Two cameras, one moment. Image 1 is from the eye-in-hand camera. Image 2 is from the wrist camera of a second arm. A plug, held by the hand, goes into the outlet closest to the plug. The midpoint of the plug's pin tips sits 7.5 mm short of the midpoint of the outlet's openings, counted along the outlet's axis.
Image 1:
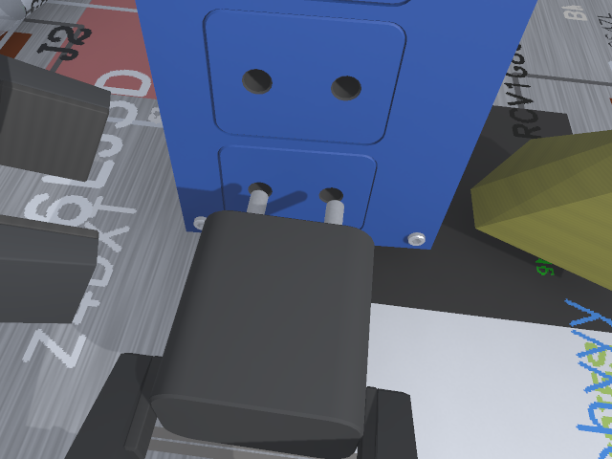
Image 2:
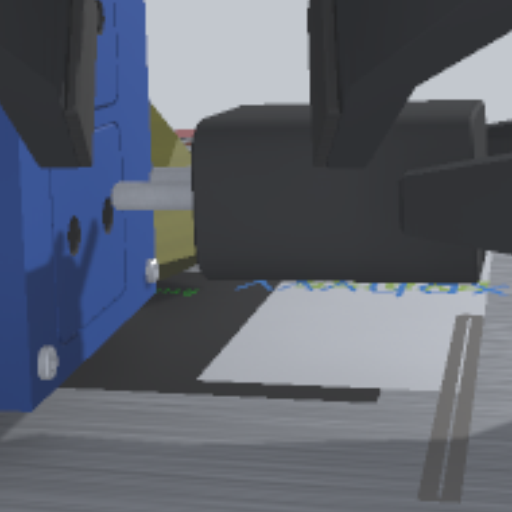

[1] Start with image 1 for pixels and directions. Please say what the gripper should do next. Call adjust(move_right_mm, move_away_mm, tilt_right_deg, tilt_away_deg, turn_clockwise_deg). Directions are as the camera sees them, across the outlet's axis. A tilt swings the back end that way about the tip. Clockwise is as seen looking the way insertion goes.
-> adjust(-0.6, 6.3, 4, 0, 0)
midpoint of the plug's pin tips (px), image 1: [297, 199]
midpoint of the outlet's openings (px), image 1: [295, 193]
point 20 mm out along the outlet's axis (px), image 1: [290, 254]
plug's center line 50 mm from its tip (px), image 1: [262, 395]
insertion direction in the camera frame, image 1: [0.06, -0.80, 0.60]
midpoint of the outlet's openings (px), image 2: [91, 225]
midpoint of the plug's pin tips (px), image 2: [134, 187]
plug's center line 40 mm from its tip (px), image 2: [373, 186]
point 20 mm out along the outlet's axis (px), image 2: [208, 225]
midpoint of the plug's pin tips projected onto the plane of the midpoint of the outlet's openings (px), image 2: [91, 187]
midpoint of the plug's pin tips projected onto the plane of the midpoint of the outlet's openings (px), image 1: [299, 177]
